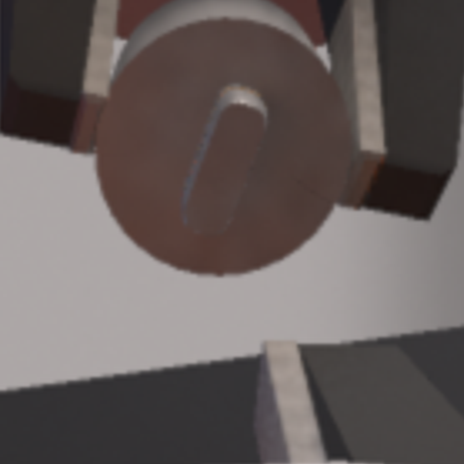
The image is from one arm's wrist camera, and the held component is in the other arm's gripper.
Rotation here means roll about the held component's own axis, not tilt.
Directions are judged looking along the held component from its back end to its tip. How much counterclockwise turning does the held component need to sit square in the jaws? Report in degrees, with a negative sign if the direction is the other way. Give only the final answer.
-7.2
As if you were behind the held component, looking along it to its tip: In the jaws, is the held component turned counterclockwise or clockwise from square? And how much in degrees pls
Counterclockwise, 7.2°
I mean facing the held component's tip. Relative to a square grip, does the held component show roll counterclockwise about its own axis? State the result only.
No
